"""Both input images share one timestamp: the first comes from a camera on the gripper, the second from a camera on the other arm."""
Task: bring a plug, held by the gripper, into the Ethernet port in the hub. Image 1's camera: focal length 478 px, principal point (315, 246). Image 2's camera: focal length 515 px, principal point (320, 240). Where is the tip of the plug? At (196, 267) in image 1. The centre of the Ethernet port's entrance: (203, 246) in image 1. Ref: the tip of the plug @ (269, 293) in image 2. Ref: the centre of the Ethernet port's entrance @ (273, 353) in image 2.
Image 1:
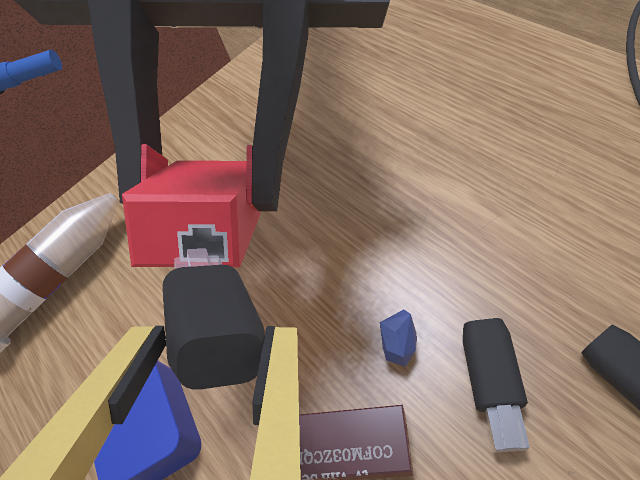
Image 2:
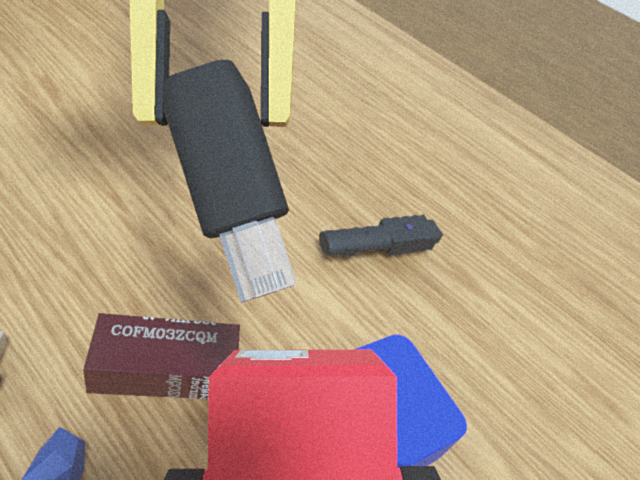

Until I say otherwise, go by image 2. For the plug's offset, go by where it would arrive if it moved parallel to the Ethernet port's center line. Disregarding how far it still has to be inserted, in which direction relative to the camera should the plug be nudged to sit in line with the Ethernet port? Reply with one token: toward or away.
toward

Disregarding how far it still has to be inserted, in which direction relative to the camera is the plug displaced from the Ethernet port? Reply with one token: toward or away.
away

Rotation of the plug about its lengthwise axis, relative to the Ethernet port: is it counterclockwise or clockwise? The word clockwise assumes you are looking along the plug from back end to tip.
clockwise

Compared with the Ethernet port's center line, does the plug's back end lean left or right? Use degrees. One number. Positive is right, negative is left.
-18

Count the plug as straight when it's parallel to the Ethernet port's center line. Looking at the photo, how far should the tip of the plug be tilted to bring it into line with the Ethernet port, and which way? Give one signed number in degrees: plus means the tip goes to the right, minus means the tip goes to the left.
-18°
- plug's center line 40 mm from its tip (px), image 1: (215, 338)
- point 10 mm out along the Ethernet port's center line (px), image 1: (195, 259)
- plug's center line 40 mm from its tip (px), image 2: (212, 114)
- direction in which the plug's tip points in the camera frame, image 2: [0.31, 0.95, -0.04]
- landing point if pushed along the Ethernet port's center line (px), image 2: (269, 352)
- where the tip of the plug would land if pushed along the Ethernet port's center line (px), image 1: (206, 252)

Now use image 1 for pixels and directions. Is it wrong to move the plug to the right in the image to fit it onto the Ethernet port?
Yes

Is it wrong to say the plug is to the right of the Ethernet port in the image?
No

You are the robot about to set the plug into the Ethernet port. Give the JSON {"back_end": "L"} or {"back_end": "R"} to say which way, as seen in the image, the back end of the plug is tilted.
{"back_end": "R"}

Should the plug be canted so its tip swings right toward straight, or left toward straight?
Right
